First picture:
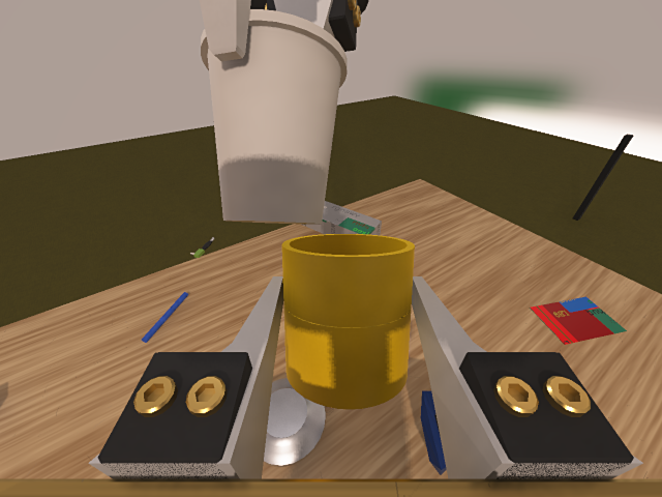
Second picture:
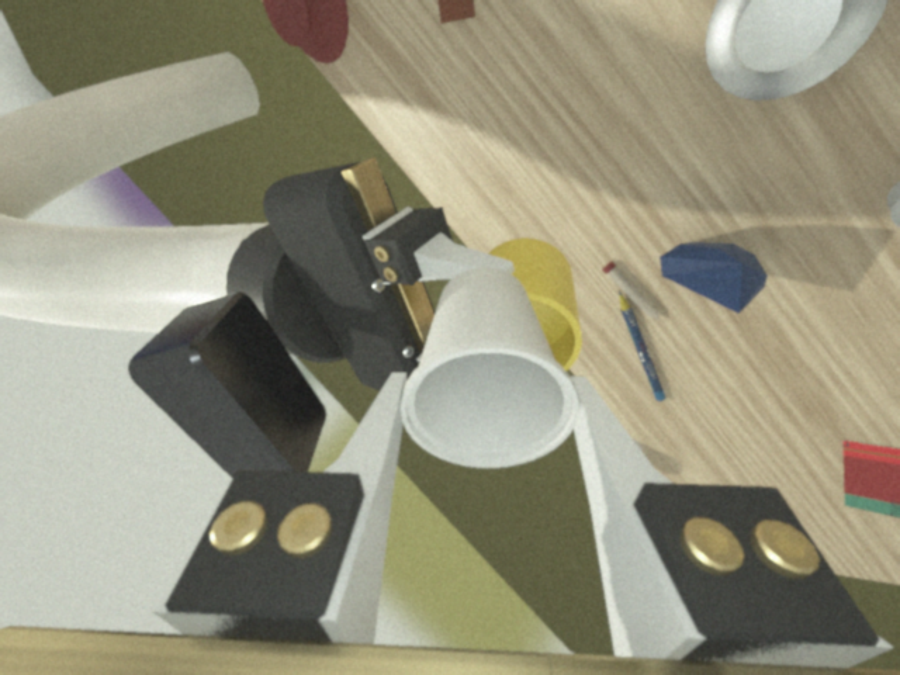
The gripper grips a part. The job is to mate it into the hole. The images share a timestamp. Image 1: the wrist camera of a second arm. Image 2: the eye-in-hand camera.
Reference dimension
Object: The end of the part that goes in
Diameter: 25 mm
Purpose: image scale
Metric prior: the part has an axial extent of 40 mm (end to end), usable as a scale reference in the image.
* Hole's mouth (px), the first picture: (347, 242)
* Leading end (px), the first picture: (274, 222)
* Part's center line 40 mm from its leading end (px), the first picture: (277, 64)
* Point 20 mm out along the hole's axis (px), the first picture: (348, 171)
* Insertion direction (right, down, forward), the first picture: [0.00, 0.98, 0.19]
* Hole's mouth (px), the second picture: (520, 343)
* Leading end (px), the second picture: (483, 306)
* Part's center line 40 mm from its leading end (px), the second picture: (488, 415)
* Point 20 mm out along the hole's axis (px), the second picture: (518, 387)
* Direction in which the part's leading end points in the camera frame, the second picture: [0.04, -0.61, 0.79]
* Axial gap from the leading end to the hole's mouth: 6.6 mm
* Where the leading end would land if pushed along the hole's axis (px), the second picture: (485, 294)
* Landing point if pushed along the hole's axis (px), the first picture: (275, 246)
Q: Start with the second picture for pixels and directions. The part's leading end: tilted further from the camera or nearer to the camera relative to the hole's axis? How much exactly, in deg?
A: 0°
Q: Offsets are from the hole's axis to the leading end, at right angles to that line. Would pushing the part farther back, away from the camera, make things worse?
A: No
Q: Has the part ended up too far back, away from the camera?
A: No
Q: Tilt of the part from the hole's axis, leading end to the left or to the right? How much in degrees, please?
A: Left, 7°
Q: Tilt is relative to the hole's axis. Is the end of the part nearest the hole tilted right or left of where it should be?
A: left
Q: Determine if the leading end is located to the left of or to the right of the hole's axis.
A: Left
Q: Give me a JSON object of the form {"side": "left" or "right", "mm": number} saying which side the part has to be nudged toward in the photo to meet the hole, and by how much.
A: {"side": "right", "mm": 12.1}
